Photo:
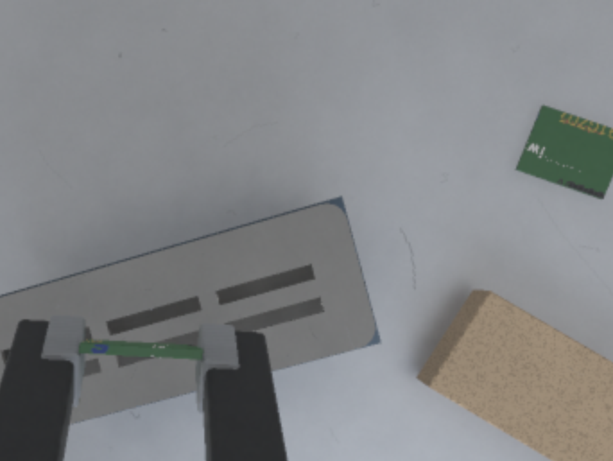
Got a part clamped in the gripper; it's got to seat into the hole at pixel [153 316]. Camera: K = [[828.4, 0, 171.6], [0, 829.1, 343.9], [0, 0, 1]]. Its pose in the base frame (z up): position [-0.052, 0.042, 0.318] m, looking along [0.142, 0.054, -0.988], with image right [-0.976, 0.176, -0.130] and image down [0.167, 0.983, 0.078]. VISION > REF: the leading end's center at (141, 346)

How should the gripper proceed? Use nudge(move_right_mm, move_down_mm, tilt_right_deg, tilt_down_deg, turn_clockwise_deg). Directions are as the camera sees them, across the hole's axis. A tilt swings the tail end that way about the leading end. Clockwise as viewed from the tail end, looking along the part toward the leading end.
nudge(-1.8, -5.8, -9, 3, -19)
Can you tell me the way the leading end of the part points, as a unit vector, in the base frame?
[0.17, 0.02, -0.98]
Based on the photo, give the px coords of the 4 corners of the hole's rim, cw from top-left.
(105, 321), (197, 295), (201, 310), (109, 335)
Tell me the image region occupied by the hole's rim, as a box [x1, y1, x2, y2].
[105, 295, 201, 335]
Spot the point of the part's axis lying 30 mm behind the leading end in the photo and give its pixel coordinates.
(141, 350)
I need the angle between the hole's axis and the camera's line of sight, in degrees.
9 degrees
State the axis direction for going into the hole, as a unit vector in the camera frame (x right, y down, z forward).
[0.13, -0.08, 0.99]
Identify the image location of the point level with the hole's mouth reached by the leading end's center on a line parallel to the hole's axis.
(160, 337)
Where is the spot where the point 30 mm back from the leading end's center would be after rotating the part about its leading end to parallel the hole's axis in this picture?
(116, 358)
